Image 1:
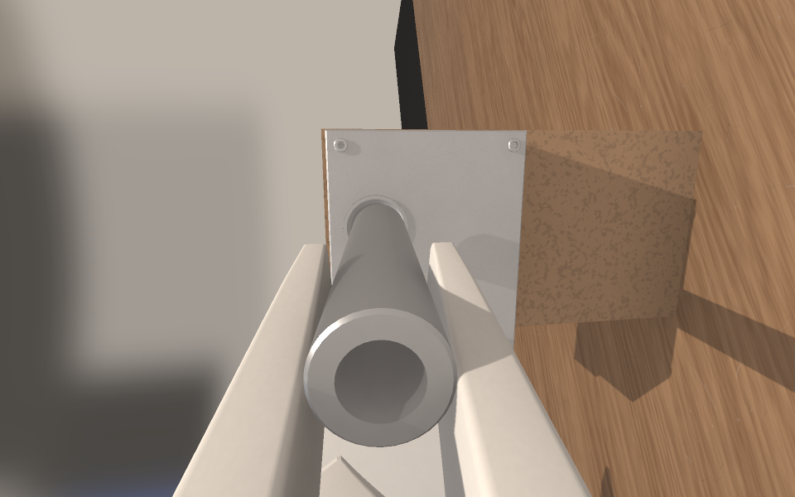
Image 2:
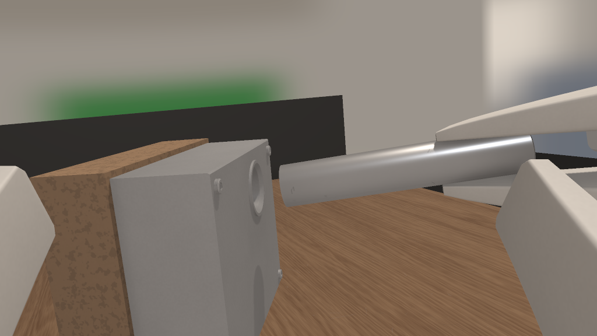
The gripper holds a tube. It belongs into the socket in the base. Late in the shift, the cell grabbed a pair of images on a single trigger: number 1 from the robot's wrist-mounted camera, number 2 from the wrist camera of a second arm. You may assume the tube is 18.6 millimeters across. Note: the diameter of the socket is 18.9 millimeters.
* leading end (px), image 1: (379, 230)
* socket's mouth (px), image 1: (375, 228)
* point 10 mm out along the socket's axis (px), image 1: (378, 232)
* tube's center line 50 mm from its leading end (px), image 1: (379, 268)
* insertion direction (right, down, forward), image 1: [-0.15, -0.21, 0.97]
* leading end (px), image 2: (284, 186)
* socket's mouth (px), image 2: (258, 187)
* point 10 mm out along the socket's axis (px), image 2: (280, 186)
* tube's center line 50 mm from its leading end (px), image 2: (399, 168)
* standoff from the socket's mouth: 0.0115 m
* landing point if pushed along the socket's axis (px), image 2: (258, 187)
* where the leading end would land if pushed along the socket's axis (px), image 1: (375, 225)
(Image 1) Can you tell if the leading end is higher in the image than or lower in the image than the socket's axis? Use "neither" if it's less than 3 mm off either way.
neither
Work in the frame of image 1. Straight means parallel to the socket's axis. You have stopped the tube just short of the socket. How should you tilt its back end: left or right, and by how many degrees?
Right, 6°
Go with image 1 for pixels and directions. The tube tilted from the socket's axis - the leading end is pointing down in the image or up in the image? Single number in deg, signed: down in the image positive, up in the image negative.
-1
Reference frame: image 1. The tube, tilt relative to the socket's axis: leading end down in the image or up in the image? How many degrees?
up, 1°
